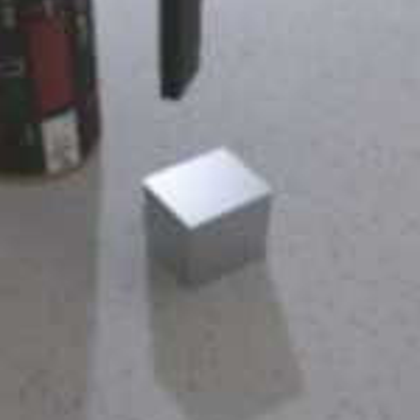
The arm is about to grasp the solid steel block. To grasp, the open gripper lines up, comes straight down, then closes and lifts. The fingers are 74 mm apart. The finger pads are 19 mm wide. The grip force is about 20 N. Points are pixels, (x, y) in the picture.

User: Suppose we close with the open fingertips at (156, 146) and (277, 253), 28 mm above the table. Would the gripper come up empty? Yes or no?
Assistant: No
